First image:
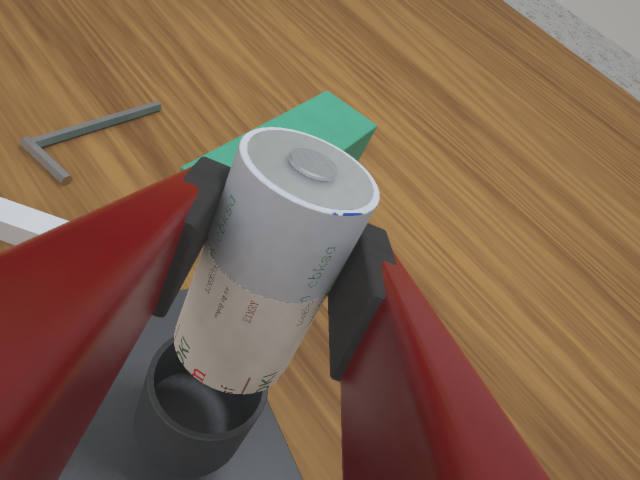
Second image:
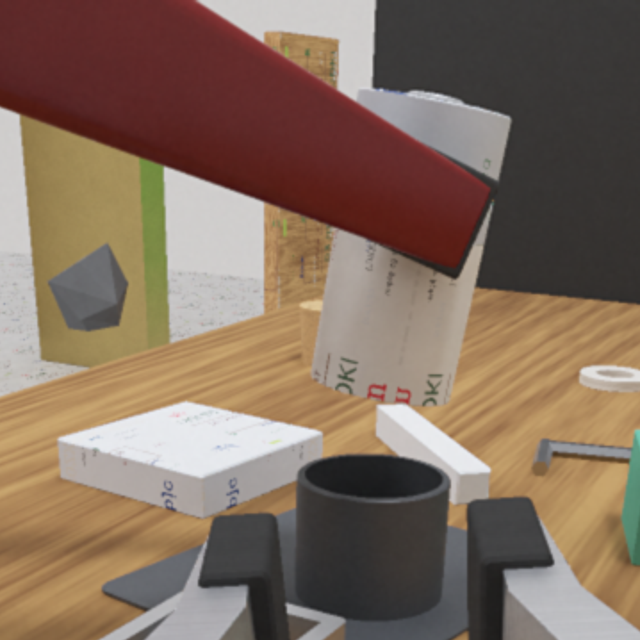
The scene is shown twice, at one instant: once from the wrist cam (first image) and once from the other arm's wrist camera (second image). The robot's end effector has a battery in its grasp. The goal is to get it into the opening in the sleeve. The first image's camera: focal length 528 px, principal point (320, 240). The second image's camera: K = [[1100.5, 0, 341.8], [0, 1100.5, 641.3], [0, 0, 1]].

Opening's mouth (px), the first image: (210, 380)
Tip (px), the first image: (232, 344)
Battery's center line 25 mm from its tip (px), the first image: (260, 282)
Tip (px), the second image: (380, 388)
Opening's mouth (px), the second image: (373, 475)
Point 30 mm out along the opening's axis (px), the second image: (379, 350)
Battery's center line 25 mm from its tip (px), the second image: (401, 278)
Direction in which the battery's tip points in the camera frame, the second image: [-0.18, 0.90, 0.40]
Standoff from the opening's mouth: 22 mm
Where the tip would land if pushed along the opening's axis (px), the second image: (375, 477)
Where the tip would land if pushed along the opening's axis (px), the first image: (214, 381)
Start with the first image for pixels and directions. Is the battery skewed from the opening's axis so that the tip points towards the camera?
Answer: Yes
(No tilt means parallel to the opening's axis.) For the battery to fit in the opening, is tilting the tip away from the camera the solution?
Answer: Yes
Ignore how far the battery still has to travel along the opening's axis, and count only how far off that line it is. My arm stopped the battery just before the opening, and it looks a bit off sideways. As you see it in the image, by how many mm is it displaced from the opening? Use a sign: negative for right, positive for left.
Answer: -1 mm
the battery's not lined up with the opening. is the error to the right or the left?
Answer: to the right
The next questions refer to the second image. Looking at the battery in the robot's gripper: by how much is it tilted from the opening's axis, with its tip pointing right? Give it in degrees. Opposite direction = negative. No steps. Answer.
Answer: -8
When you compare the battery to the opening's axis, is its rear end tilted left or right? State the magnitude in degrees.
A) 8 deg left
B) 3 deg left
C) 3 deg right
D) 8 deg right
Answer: D
